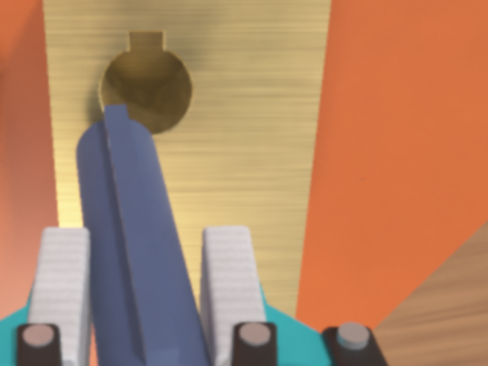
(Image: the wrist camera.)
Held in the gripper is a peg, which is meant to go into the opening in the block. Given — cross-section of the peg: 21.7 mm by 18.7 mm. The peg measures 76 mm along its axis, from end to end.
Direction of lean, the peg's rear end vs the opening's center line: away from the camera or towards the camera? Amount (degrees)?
Away, 9 degrees

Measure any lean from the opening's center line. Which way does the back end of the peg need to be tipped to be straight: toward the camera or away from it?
The back end needs to be tipped toward the camera.

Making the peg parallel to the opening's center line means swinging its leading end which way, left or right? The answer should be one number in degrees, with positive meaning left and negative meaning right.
-7

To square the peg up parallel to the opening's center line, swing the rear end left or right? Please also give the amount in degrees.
Left, 7 degrees

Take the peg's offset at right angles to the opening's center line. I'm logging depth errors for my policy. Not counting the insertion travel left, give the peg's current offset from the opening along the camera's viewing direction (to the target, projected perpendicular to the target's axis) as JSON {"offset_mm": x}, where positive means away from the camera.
{"offset_mm": 12}

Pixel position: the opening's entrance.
(146, 92)

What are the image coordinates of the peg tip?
(115, 153)

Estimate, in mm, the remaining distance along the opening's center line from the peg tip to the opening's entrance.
8 mm

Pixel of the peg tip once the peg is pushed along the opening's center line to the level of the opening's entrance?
(116, 141)

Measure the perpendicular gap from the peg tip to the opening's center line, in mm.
14 mm
